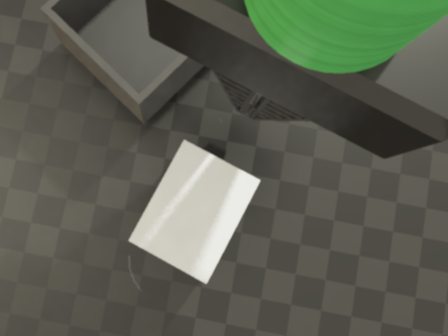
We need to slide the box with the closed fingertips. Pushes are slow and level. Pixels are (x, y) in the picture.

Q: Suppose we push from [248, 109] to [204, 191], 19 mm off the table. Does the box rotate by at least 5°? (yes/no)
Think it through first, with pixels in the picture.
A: In the picture, it goes mostly down.
The center of mass is at [193, 211].
The push's line passes through the center of mass.
Pushing down, through the center of mass, slides it with almost no turn.
Answer: no
